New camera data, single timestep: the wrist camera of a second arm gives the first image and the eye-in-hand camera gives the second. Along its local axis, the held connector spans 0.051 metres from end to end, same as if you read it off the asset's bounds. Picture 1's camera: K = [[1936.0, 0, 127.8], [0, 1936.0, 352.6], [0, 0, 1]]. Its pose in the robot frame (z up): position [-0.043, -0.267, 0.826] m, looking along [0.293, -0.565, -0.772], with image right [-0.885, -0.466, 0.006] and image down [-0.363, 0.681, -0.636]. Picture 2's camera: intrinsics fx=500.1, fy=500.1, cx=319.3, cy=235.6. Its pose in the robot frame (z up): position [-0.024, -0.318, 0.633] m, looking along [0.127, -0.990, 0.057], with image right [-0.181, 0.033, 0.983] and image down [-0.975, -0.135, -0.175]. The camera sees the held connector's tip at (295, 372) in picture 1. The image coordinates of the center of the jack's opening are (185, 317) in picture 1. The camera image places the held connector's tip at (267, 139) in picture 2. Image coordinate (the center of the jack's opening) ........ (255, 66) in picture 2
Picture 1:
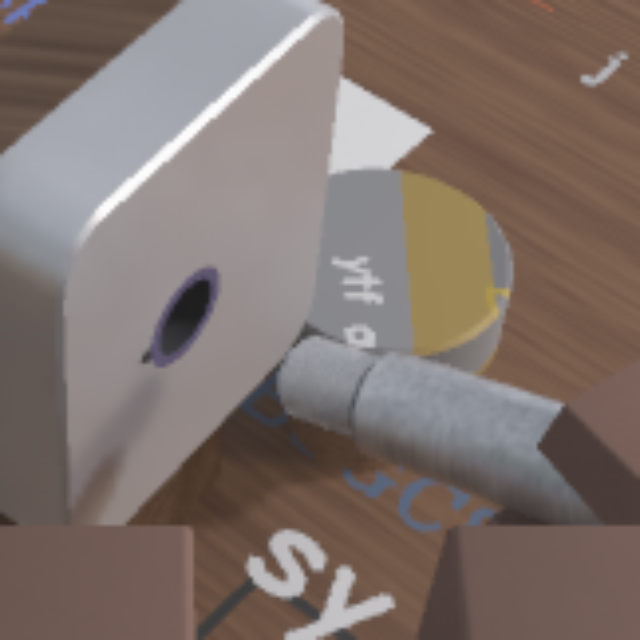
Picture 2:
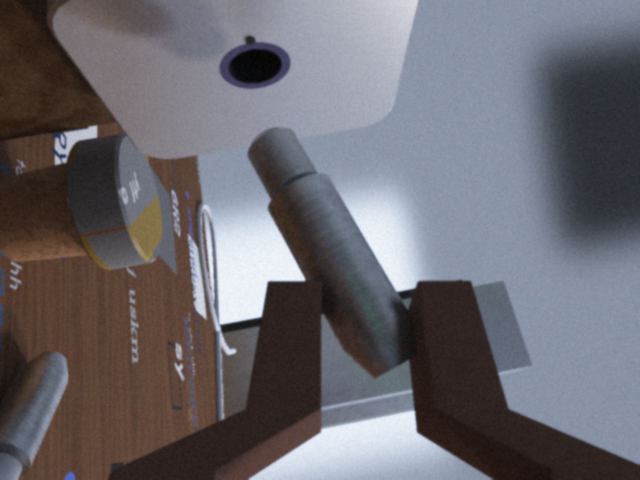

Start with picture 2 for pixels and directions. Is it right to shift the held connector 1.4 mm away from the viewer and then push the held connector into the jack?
Not yet. That move goes the wrong way. Tilt the held connector's back end 17.4 degrees to the left, pivoting on its leading end. Move the held connector 1.4 mm toward the viewer. Then push it straight in.
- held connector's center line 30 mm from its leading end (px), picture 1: (495, 441)
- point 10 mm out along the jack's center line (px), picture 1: (246, 353)
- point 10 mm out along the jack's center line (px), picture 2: (262, 107)
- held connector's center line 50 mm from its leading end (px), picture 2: (391, 359)
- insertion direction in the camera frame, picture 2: [-0.18, -0.93, 0.30]
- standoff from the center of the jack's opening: 16.9 mm
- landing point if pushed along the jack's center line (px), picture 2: (255, 70)
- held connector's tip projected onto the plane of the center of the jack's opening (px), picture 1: (191, 311)

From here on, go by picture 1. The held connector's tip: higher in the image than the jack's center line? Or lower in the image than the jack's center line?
higher

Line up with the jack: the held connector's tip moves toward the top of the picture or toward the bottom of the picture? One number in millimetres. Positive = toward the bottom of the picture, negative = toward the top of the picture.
1.1

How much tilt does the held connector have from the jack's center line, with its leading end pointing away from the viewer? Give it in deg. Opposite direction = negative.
14.6

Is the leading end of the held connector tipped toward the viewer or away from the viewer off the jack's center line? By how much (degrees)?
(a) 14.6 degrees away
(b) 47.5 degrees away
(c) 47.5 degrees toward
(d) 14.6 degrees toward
a
